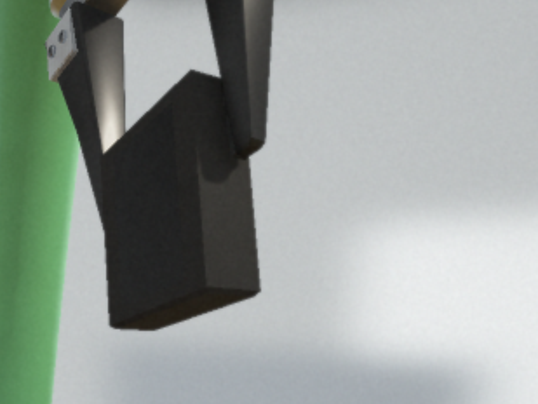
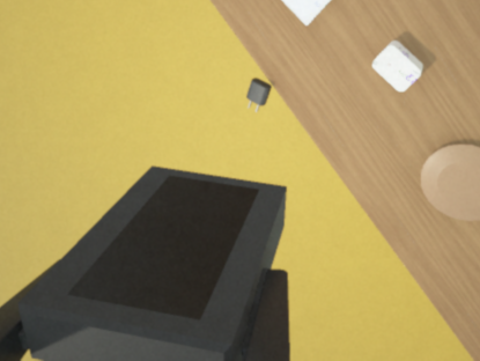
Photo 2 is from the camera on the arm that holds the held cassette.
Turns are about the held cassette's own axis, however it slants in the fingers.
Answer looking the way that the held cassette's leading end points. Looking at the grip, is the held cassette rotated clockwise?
yes
